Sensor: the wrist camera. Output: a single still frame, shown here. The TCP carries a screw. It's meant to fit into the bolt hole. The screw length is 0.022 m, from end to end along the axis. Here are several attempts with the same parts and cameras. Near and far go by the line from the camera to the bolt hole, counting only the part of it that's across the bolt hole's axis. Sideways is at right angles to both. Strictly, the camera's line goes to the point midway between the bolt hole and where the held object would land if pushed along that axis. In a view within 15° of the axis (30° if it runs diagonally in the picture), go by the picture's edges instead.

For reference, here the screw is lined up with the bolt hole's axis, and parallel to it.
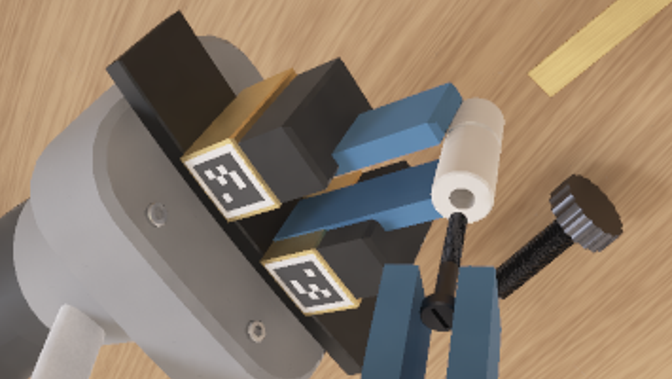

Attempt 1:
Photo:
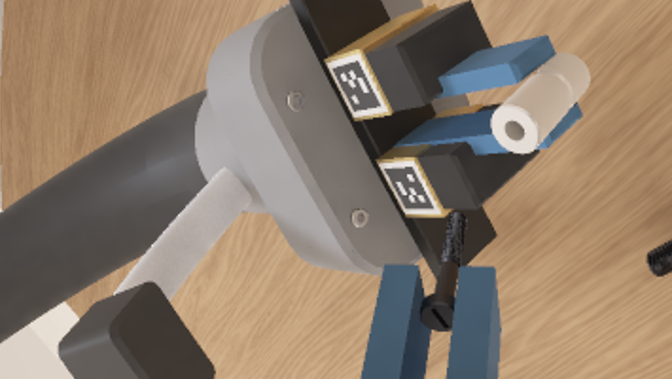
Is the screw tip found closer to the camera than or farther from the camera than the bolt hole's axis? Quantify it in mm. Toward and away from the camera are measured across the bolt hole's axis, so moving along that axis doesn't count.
closer, 2.6 mm
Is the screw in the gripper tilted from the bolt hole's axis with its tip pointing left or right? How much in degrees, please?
left, 18°

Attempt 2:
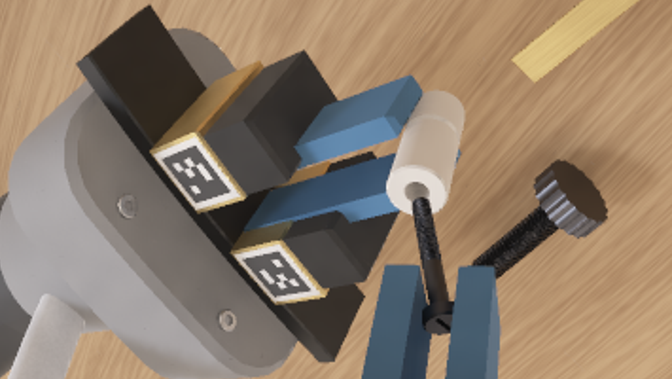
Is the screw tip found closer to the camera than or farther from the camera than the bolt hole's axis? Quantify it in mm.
closer, 3.7 mm
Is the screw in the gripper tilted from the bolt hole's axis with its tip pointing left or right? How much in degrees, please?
left, 18°

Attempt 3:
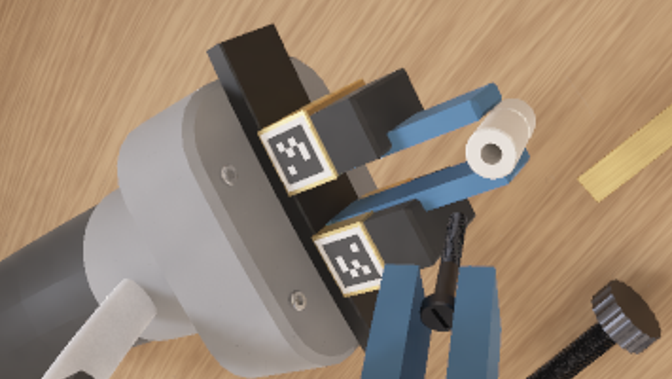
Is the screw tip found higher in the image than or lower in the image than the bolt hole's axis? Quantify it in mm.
lower, 1.5 mm
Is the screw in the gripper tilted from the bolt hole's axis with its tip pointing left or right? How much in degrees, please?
left, 6°

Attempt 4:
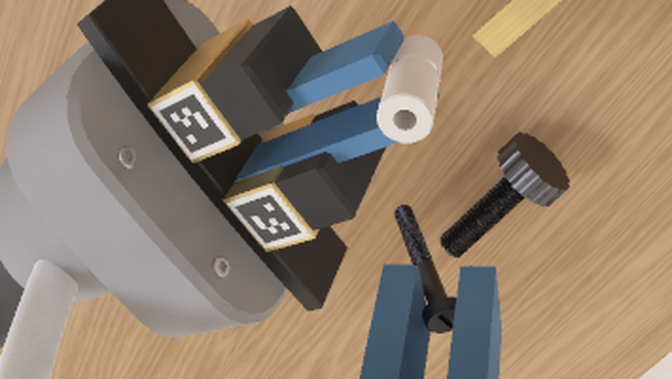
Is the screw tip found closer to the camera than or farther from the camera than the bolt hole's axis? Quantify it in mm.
farther, 1.5 mm
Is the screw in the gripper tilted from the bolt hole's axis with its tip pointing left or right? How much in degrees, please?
left, 21°

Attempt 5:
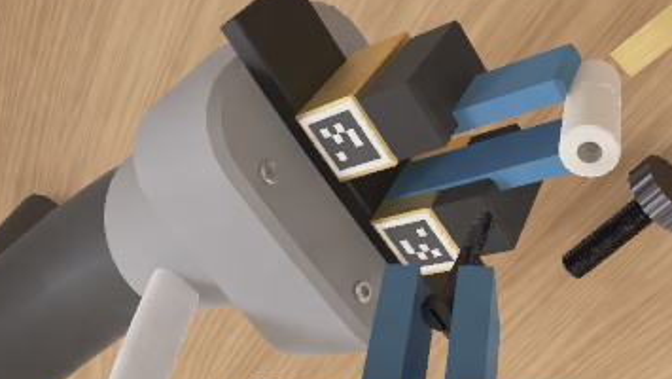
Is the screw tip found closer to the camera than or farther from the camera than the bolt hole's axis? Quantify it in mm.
farther, 5.8 mm
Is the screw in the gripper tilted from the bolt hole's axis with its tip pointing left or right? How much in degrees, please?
right, 8°

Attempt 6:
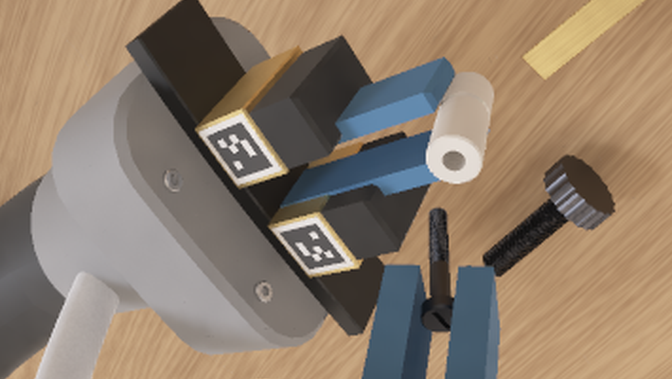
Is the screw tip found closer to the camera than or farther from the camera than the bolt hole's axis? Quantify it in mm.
closer, 2.4 mm
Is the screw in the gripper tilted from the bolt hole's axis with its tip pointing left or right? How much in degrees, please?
left, 9°

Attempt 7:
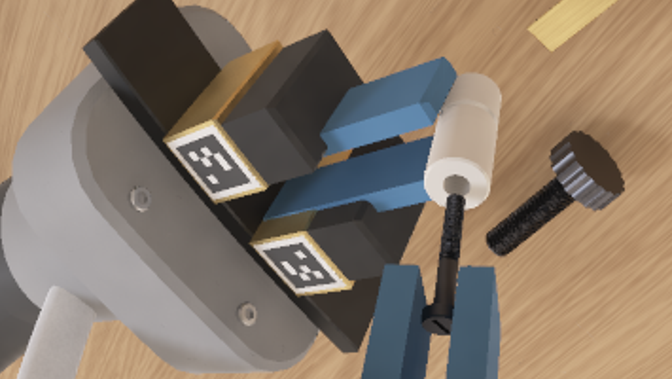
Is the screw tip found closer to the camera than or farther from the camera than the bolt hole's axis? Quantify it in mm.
farther, 1.2 mm
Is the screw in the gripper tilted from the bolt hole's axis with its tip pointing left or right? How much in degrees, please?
left, 2°
